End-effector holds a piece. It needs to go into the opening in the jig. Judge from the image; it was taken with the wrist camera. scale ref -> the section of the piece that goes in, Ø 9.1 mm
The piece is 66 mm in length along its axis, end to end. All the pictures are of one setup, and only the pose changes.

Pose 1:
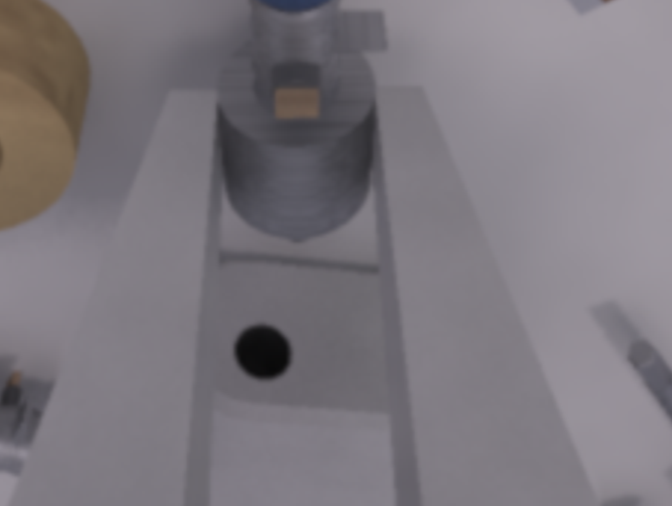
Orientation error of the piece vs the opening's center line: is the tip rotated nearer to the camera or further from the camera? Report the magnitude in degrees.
4° further
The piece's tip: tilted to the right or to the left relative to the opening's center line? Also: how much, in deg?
12° right
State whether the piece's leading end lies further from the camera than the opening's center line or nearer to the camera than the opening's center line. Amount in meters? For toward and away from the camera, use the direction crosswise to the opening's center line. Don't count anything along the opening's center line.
0.0035 m further
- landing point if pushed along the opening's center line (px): (263, 331)

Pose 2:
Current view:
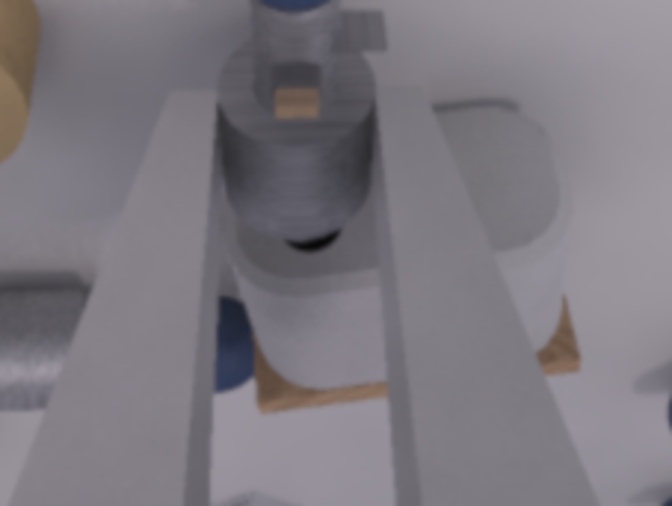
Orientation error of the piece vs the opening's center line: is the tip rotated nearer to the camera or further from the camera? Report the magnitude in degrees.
6° nearer
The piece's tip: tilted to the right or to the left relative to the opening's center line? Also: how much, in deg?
8° left
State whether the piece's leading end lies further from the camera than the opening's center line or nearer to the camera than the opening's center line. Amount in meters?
0.0016 m nearer
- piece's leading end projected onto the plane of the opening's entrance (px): (300, 235)

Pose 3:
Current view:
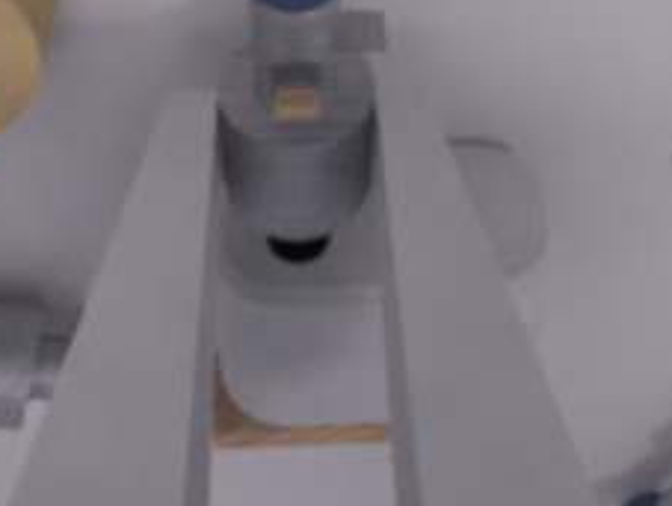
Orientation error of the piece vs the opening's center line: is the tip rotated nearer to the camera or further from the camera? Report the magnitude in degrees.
0°
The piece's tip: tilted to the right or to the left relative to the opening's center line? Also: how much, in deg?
0°
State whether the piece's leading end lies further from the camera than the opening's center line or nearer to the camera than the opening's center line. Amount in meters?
0.0000 m
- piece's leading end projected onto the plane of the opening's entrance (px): (298, 236)

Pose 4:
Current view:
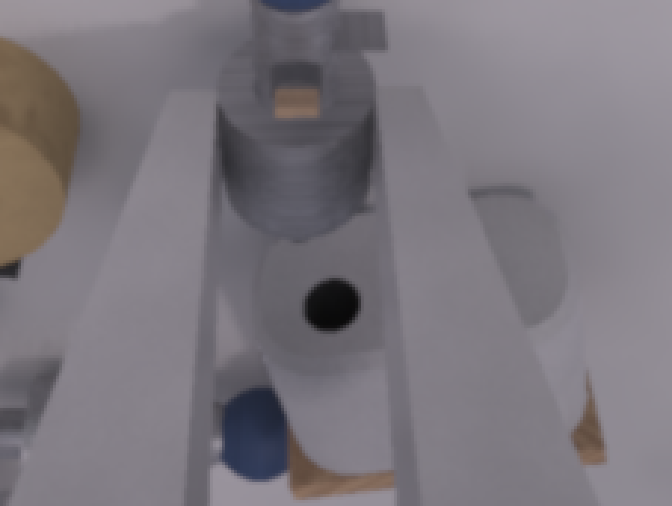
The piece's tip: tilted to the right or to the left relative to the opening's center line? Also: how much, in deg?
10° left
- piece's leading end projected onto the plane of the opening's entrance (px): (324, 306)

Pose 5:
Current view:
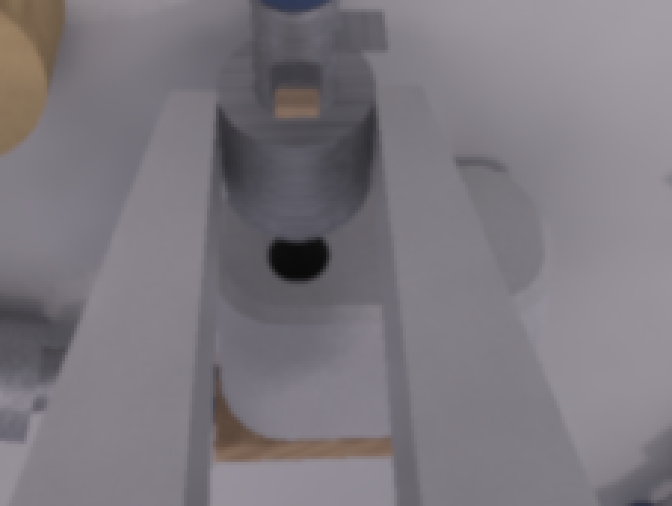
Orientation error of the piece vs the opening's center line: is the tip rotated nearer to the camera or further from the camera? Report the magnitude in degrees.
0°
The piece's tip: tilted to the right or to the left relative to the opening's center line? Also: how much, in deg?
0°
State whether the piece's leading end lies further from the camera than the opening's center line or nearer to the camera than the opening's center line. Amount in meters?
0.0003 m nearer
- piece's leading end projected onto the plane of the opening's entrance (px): (298, 257)

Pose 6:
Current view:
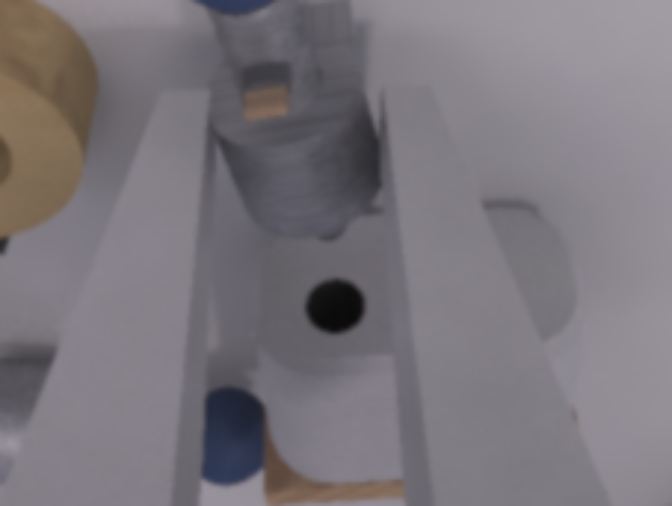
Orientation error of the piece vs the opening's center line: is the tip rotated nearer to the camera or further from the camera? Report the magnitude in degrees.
1° nearer
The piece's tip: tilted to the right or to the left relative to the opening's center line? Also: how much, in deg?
9° right
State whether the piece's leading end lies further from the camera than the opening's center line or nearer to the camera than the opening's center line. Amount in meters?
0.0018 m further
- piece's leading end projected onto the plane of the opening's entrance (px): (335, 295)

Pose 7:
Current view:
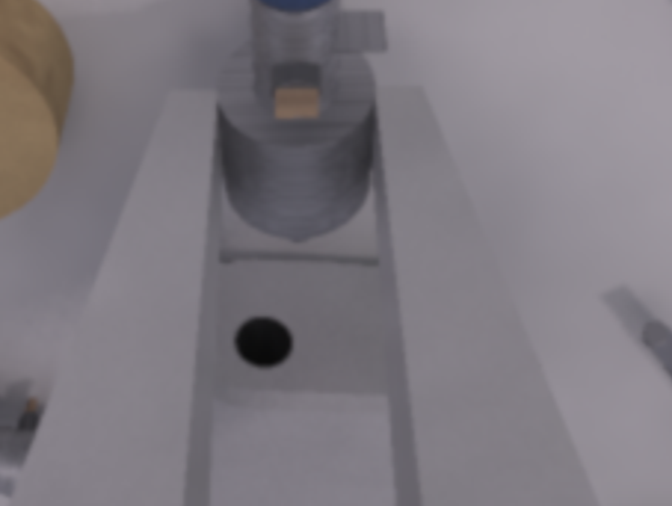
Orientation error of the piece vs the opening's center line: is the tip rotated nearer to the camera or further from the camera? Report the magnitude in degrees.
7° further
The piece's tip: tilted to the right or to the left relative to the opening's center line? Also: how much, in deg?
7° right
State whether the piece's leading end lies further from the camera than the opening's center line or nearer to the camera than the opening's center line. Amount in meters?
0.0005 m further
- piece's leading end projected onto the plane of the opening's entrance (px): (278, 341)

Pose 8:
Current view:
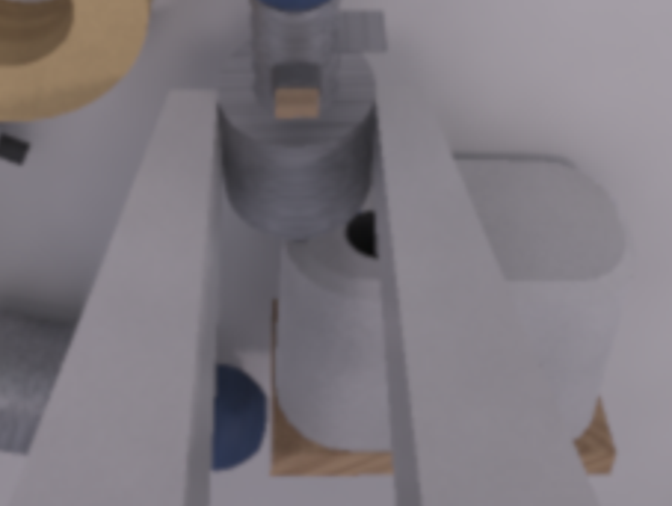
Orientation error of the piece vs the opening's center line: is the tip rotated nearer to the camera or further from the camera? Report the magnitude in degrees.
8° further
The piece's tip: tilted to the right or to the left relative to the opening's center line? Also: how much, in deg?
2° right
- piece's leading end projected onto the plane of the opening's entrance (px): (298, 230)
